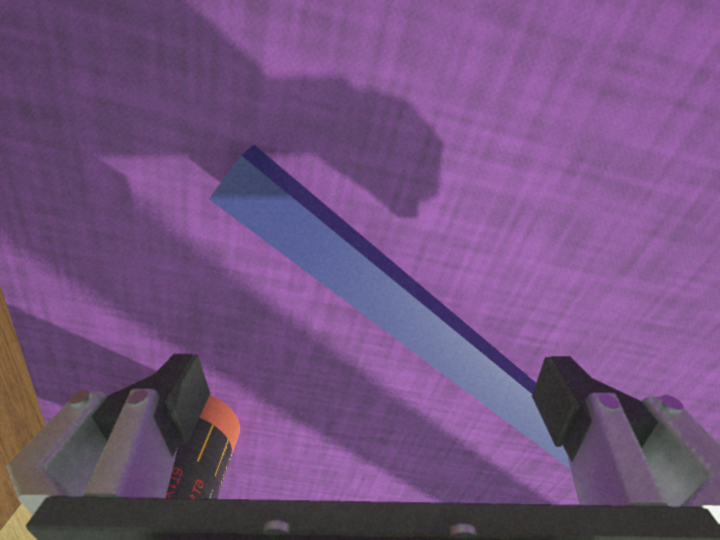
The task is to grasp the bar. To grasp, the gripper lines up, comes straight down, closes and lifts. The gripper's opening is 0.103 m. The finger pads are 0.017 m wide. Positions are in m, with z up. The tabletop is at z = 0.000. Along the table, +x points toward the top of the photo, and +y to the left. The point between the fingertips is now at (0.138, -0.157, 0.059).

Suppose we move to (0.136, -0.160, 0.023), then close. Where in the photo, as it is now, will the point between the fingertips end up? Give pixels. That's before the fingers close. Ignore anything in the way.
(376, 308)

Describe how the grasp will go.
The fingers miss it, and close on air.

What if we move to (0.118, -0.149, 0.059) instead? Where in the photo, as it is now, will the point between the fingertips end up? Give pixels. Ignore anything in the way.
(344, 416)

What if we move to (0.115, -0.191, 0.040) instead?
(456, 380)

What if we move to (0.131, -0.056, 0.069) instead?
(35, 410)

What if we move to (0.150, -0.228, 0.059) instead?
(615, 350)

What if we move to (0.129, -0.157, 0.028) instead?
(369, 331)

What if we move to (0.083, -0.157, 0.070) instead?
(367, 504)

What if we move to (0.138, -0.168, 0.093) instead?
(419, 489)

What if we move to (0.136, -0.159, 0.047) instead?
(373, 352)
